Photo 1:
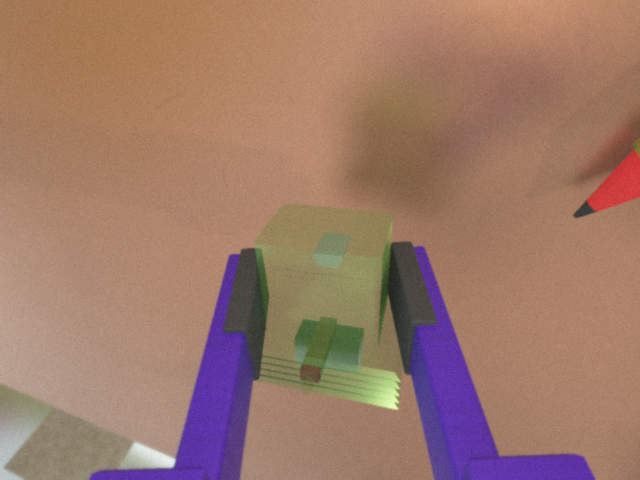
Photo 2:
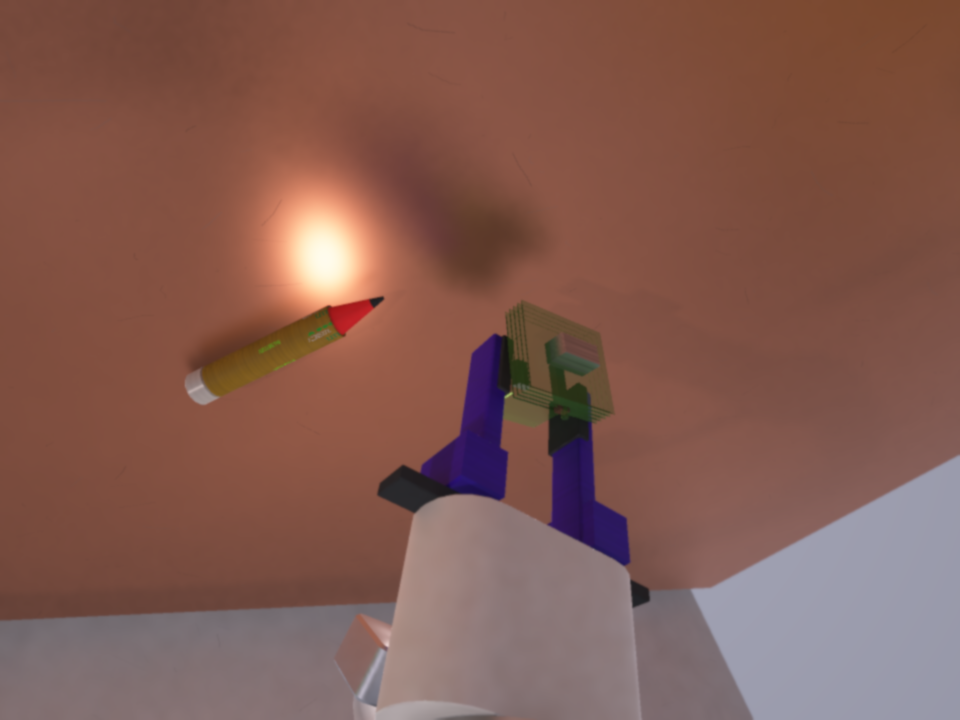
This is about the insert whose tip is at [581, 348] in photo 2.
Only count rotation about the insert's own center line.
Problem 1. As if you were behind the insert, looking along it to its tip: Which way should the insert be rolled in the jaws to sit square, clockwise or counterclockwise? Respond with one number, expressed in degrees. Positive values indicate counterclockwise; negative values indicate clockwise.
15
